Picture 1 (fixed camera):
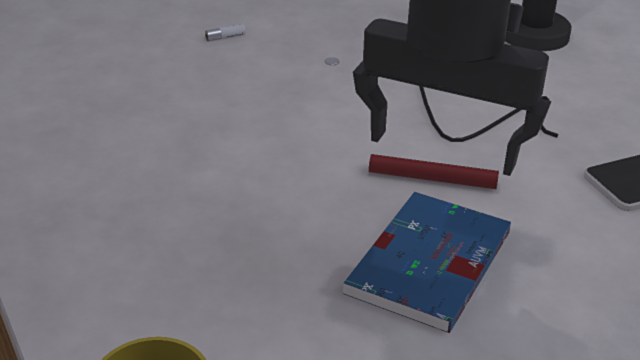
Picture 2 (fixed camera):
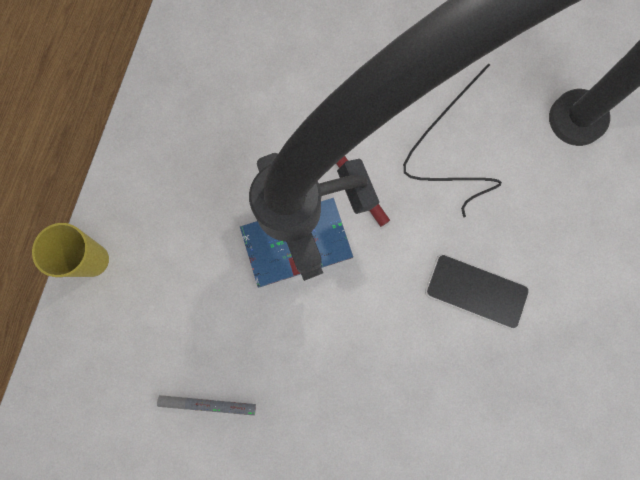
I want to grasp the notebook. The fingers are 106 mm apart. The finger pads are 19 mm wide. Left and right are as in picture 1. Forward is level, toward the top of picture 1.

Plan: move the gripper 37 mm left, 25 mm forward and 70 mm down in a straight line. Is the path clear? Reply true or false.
true
